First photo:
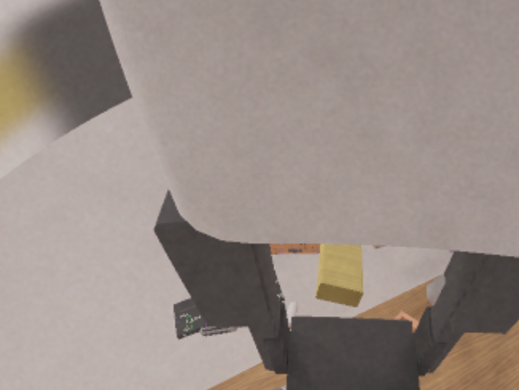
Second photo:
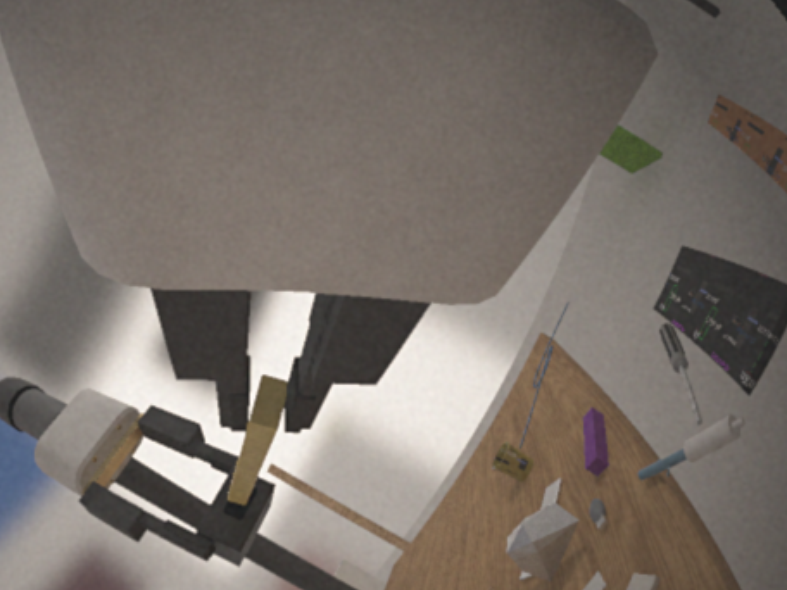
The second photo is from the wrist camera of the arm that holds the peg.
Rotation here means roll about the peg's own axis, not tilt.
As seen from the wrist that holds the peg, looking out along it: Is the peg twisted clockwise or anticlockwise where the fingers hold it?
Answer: Clockwise
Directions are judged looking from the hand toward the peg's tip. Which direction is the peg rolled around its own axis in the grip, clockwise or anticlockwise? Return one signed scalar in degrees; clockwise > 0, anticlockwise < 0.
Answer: 13
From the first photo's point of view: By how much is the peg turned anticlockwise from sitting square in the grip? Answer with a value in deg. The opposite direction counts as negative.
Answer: 13
